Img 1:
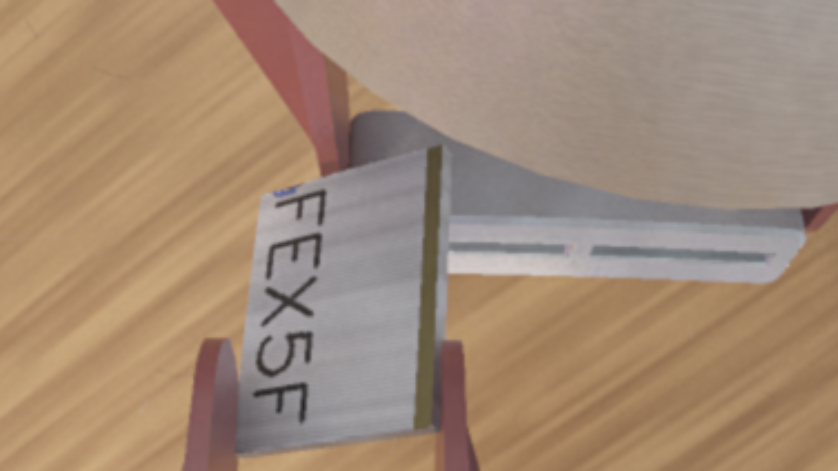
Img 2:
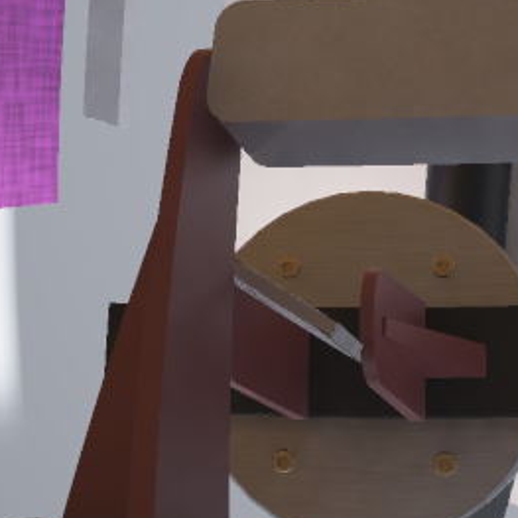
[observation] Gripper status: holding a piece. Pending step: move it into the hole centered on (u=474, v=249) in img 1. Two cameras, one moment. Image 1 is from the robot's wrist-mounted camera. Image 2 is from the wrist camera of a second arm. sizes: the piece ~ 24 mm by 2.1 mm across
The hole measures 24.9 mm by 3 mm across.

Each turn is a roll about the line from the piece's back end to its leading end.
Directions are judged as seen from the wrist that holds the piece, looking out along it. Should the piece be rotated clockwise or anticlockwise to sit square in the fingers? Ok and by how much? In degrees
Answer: Clockwise, 30°
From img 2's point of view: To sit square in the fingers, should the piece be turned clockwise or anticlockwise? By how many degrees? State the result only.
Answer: Anticlockwise, 30°
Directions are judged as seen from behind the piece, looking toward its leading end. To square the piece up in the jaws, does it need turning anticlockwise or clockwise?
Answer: Clockwise
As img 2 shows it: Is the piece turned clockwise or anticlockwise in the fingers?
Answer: Clockwise
